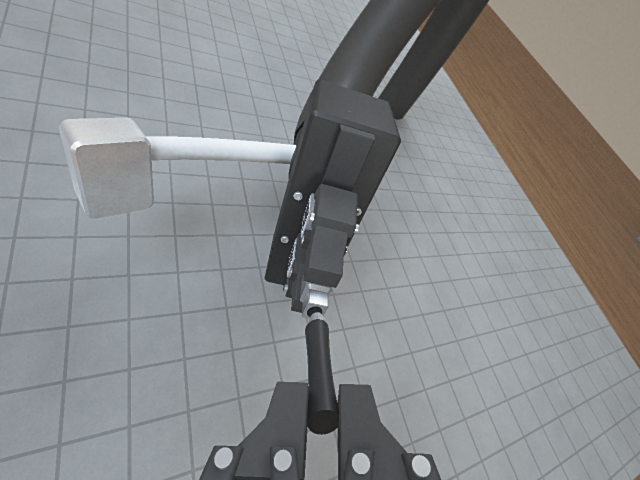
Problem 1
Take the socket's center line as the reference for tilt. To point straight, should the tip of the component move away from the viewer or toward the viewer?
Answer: toward

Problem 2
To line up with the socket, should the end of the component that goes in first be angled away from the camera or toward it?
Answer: toward

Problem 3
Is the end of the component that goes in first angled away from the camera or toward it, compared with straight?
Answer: away

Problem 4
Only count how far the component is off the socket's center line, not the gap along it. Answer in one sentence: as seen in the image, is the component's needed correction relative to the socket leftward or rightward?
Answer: Its needed correction is leftward.

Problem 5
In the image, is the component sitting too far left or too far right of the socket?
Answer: Right

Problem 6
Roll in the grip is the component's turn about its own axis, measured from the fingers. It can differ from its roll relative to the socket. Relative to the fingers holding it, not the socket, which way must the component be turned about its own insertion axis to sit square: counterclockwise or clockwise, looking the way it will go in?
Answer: Counterclockwise

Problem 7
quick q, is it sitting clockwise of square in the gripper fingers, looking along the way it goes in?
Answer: yes

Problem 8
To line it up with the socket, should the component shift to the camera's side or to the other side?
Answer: the other side

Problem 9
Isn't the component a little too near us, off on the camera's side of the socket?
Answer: Yes

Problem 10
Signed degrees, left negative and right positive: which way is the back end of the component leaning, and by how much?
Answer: +4.7°

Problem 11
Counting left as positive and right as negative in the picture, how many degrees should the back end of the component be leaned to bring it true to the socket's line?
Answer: 4.7°
